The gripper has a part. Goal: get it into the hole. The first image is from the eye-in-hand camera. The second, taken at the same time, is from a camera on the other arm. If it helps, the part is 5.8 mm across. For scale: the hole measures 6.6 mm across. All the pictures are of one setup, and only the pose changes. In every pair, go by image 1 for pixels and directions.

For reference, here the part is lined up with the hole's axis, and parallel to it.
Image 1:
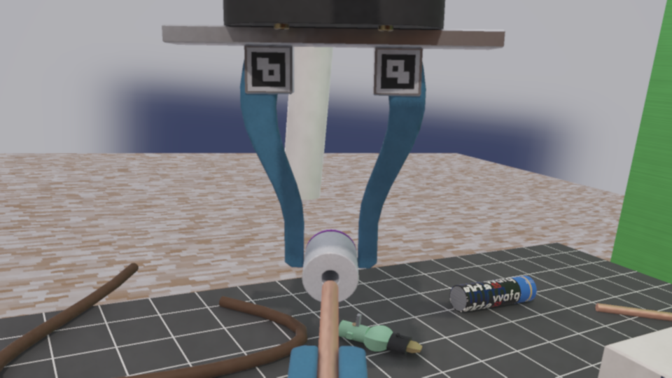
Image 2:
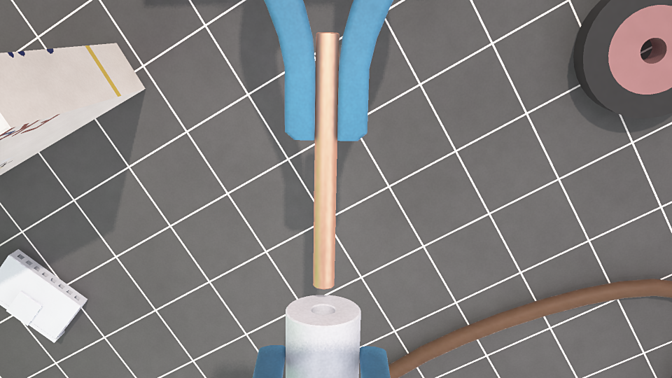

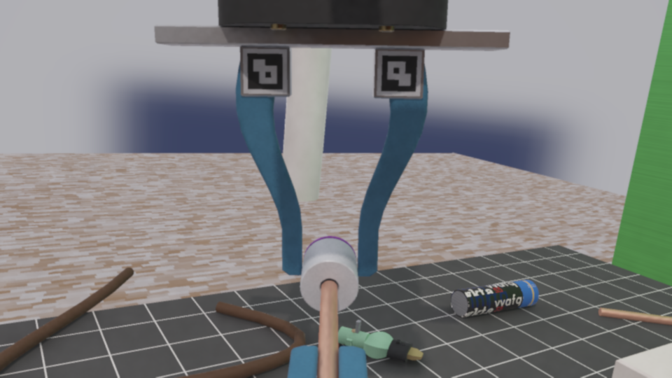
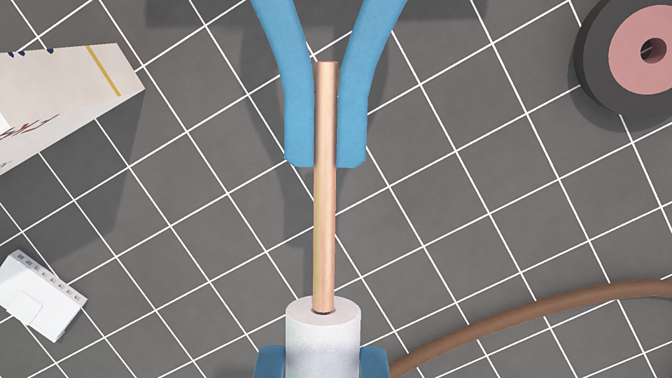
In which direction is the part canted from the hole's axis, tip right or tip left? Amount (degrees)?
0°
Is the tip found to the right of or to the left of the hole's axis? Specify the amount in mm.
0 mm
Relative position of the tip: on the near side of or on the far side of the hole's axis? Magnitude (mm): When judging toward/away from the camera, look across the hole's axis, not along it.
0 mm
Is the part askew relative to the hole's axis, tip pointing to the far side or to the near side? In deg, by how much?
0°

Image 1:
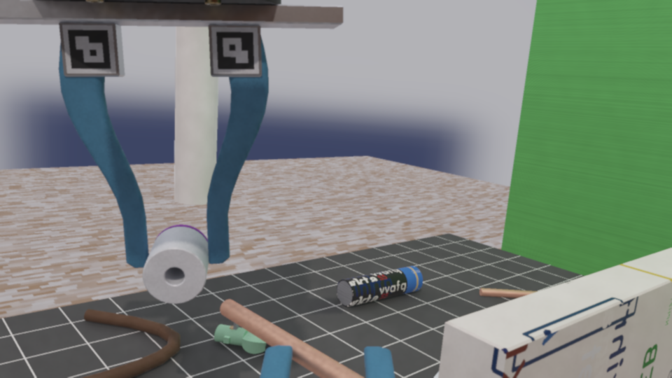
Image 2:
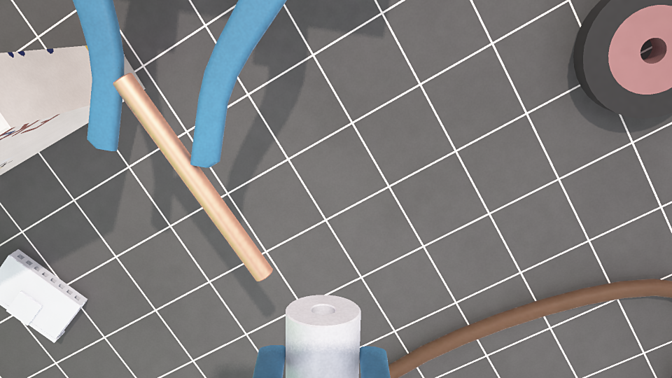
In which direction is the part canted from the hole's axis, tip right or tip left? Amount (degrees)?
left, 32°
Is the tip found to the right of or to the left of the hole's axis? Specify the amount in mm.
right, 19 mm
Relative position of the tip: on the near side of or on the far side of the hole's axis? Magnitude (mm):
far side, 6 mm
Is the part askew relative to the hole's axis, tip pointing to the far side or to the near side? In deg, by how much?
far side, 11°

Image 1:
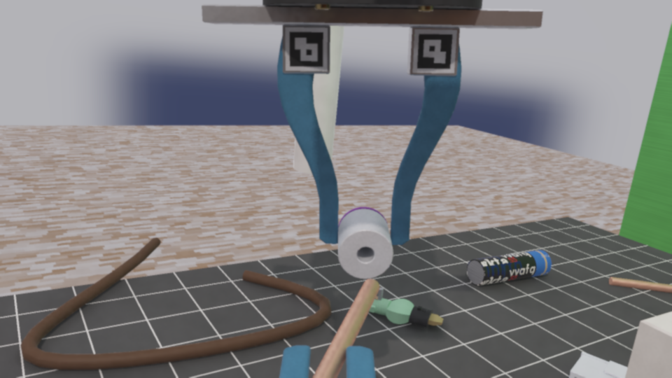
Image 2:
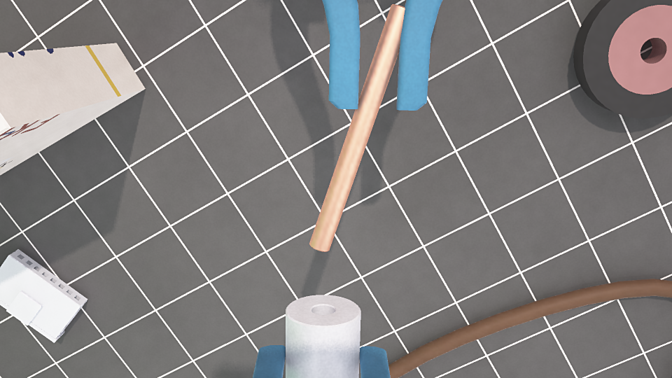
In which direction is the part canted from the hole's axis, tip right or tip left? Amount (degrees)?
right, 17°
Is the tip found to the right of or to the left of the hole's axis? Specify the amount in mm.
right, 1 mm
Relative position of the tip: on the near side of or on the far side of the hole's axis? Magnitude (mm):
far side, 4 mm
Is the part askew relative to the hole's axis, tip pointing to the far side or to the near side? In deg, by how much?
far side, 2°

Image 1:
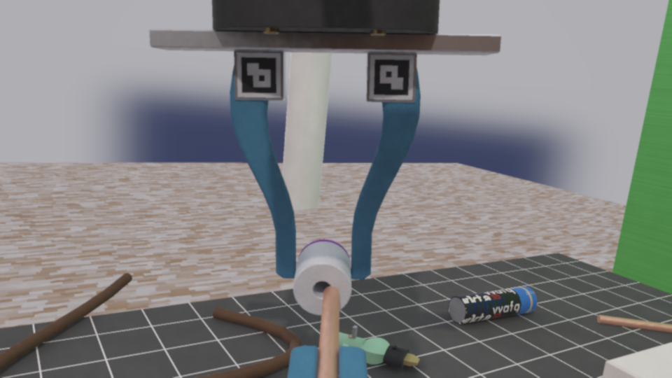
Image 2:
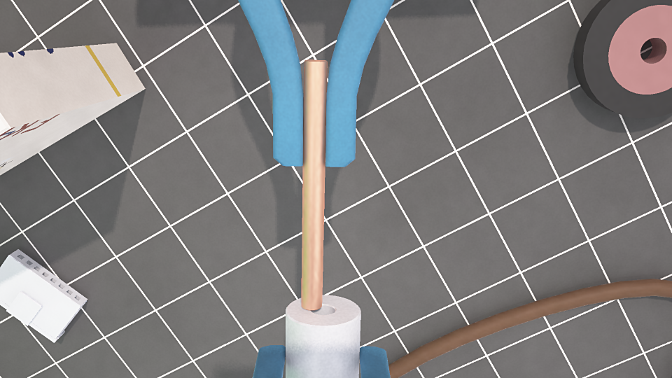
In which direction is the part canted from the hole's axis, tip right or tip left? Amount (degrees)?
0°
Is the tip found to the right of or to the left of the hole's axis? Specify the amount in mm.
right, 3 mm
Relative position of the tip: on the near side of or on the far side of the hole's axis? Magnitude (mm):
far side, 1 mm
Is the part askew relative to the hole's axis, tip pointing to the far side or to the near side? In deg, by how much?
far side, 2°
